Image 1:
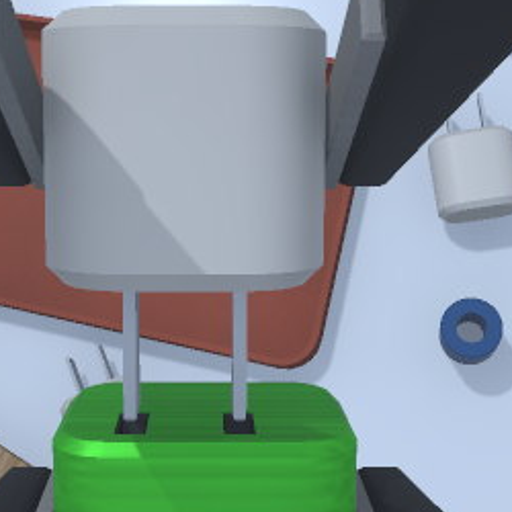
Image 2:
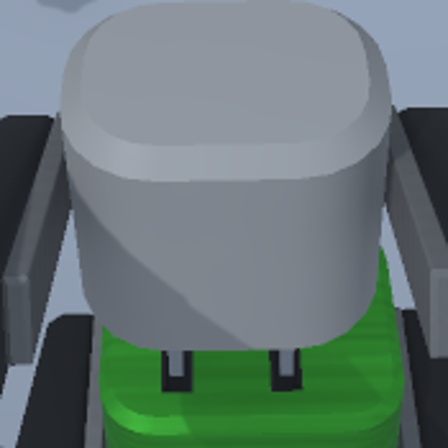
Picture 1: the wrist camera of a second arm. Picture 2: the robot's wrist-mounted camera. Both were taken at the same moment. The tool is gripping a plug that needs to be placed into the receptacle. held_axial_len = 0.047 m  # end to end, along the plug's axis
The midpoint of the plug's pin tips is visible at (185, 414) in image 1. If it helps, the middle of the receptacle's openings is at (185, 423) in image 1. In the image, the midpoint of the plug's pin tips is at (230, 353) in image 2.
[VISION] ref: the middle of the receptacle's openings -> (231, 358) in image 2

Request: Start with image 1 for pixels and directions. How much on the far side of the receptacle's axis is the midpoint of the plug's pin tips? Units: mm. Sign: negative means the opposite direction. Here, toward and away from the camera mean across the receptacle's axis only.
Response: 0.0
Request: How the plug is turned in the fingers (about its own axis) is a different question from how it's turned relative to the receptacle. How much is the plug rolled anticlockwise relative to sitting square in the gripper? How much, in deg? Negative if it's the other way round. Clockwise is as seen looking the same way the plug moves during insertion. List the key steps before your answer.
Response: Across its tip, its midline runs from (125, 414) to (245, 414)
Square in the fingers, that would run from (125, 414) to (245, 414)
So it's rolled about 0°
Answer: 0
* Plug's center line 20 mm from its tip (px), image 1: (185, 247)
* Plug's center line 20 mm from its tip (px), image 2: (228, 244)
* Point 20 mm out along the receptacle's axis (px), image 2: (228, 250)
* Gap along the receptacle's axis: 1.1 mm
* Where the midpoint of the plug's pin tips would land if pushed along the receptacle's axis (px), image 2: (231, 358)
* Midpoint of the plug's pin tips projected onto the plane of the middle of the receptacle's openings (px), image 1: (185, 423)
